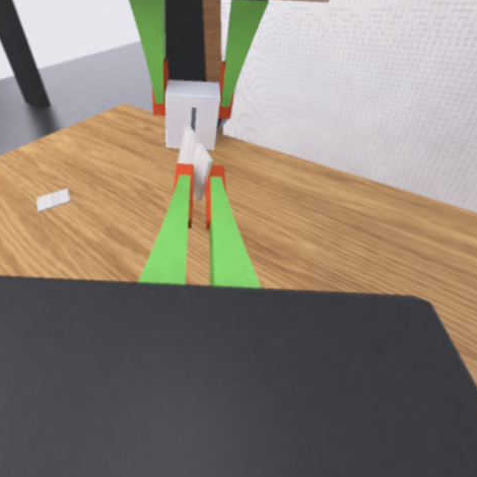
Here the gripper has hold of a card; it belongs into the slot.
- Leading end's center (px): [182, 143]
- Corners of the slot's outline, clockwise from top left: [191, 107], [196, 107], [194, 143], [189, 143]
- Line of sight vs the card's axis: 39°
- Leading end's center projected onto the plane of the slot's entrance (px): [184, 125]
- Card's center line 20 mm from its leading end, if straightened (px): [180, 167]
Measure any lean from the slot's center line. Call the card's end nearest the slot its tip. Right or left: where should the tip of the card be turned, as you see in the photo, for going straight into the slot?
right
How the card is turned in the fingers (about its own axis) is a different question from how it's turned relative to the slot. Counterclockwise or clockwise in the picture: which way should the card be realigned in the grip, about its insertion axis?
counterclockwise
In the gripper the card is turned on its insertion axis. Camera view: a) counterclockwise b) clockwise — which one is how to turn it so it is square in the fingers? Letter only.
a
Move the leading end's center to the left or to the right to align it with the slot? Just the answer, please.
Right
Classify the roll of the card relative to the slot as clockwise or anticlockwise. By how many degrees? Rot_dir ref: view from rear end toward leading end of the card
9° clockwise
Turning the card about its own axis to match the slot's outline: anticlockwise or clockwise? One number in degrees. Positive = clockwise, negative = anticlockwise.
-9
